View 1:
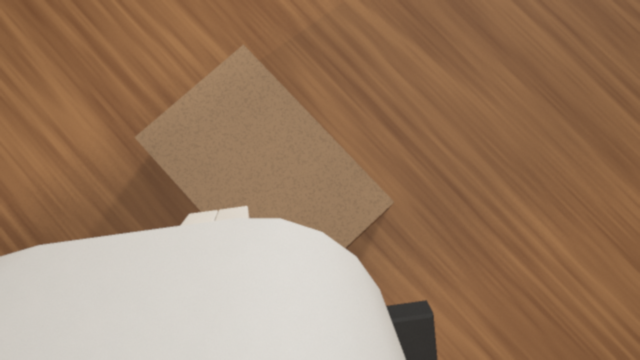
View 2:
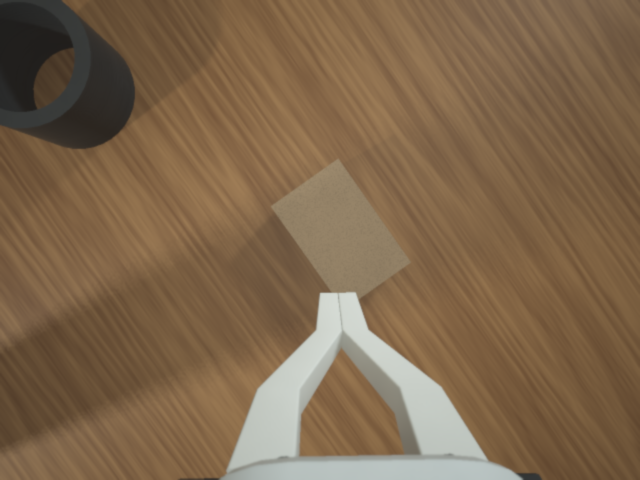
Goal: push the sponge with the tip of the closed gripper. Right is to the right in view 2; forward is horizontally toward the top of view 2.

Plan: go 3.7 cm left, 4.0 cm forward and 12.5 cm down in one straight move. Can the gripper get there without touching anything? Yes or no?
No
